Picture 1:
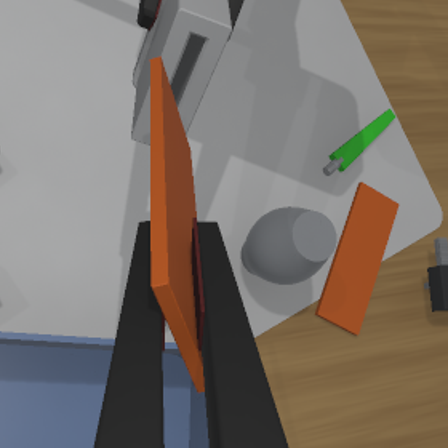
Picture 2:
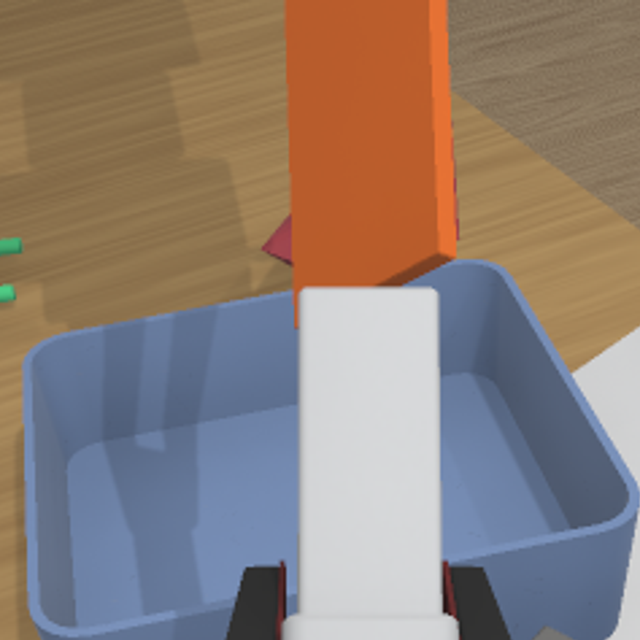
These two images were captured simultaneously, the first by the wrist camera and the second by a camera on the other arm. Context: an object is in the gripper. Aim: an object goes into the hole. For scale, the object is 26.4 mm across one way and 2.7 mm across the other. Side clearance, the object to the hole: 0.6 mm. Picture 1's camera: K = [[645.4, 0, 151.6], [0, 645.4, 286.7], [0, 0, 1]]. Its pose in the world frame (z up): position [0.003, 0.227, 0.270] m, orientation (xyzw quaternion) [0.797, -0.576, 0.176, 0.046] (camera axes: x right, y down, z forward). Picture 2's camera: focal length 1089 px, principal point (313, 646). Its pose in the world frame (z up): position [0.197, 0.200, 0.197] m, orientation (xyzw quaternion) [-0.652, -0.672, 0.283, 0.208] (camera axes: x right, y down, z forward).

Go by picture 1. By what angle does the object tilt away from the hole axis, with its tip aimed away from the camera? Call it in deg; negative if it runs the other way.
0.8

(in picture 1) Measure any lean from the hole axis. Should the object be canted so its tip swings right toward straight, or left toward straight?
Right

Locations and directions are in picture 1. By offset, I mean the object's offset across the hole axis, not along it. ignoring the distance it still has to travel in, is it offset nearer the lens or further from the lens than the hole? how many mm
further from the lens, 1.2 mm

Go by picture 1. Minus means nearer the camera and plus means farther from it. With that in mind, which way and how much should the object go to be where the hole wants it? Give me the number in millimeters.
-1.2 mm

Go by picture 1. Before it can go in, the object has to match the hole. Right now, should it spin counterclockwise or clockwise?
clockwise

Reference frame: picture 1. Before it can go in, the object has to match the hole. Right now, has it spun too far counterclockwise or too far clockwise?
counterclockwise

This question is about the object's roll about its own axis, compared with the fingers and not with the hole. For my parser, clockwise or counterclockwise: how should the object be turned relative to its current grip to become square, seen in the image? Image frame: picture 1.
clockwise

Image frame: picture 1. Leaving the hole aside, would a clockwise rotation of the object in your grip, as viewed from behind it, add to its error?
No

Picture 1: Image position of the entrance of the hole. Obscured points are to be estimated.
(178, 87)

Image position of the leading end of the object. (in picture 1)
(171, 106)

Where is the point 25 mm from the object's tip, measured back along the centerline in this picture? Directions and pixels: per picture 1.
(174, 160)

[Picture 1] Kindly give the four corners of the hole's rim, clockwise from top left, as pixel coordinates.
(191, 34), (206, 40), (166, 134), (153, 130)

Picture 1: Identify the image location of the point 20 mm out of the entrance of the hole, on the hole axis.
(177, 127)

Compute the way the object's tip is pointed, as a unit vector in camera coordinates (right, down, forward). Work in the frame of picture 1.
[0.00, -0.68, 0.73]

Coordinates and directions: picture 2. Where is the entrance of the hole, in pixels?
(360, 355)

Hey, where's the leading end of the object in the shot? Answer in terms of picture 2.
(369, 296)

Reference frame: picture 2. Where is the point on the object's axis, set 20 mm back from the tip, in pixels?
(363, 133)

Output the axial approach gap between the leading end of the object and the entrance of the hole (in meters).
0.0078

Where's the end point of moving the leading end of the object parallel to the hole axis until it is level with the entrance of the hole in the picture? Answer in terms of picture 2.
(369, 361)

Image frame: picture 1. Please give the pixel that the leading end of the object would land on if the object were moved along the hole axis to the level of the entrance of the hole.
(171, 91)

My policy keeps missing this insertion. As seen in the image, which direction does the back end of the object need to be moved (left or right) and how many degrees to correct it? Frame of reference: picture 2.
Right, 1.7 degrees

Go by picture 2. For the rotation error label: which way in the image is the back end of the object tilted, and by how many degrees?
Left, 1.7°
